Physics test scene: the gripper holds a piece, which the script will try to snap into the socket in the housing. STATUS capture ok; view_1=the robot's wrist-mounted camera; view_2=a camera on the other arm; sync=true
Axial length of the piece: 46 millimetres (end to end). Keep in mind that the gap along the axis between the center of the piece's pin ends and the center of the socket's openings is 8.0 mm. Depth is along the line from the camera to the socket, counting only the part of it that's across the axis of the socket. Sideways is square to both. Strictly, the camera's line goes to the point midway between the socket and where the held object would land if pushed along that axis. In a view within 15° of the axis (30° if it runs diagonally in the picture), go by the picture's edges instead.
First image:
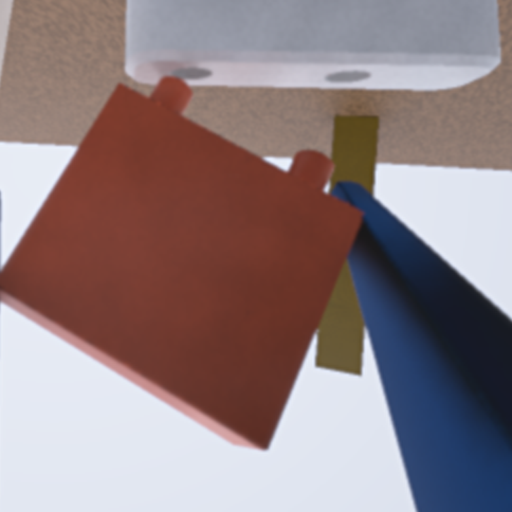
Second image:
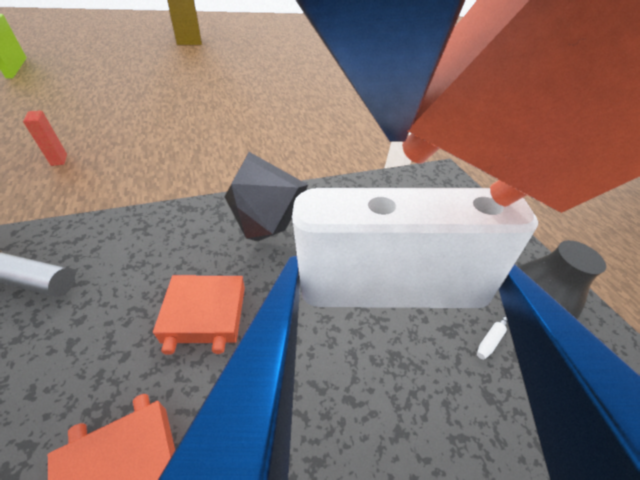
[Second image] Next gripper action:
Tilt the piece's back end 31.3° to the left and 3.8° away from the viewer, pivoting on its leading end. Twist it 2.9° anticlockwise, as seen from its back end. Shift the piece 3.0 mm to the left and 2.4 mm toward the viewer. Then push it straight in.
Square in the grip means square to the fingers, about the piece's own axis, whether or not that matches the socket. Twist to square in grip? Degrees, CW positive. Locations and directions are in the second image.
-3.5°
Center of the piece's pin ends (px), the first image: [245, 121]
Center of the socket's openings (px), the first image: [268, 75]
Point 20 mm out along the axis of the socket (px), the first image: [269, 192]
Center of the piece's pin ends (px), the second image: [457, 176]
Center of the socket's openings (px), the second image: [434, 205]
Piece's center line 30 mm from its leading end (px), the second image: [603, 67]
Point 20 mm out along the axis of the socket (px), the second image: [456, 129]
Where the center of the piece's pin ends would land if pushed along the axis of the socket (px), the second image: [448, 202]
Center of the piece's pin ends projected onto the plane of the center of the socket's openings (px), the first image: [244, 76]
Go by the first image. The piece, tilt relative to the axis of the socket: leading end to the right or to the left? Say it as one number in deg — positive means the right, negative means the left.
22.1
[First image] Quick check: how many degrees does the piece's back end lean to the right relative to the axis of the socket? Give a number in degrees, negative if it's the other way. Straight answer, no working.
-22.1
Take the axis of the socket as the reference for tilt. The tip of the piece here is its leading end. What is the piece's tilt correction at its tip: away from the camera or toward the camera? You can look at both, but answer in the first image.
The tip needs 23.0° toward the camera.
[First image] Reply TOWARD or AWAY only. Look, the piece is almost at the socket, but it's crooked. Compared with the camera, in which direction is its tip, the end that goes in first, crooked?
AWAY
